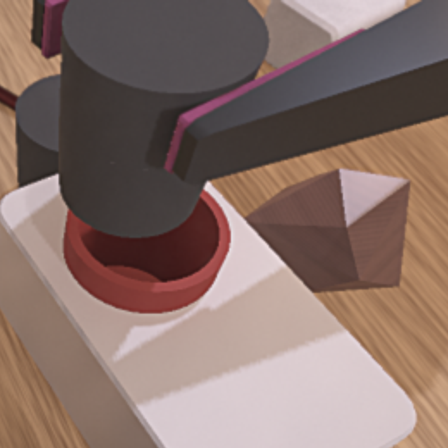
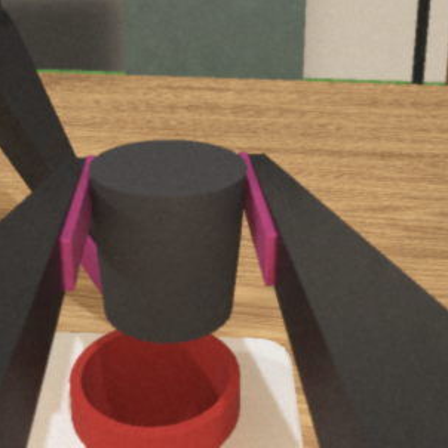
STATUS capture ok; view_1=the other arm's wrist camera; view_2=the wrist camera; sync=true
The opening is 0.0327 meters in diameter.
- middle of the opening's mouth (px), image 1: [148, 225]
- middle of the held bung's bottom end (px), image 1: [128, 185]
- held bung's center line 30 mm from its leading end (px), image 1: [160, 47]
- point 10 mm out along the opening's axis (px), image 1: [158, 192]
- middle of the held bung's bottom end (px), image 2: [168, 303]
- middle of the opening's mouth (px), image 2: [155, 372]
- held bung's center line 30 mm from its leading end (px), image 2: [168, 180]
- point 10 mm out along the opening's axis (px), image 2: [154, 332]
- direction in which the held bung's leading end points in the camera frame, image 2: [-0.01, 0.97, 0.25]
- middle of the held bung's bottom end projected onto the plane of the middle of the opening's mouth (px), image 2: [169, 352]
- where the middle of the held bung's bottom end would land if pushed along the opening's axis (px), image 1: [117, 228]

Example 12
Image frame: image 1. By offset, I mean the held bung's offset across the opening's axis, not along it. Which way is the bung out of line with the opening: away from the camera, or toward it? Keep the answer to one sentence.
It is out of line toward the camera.

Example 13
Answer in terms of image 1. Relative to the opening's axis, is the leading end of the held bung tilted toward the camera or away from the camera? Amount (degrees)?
0°
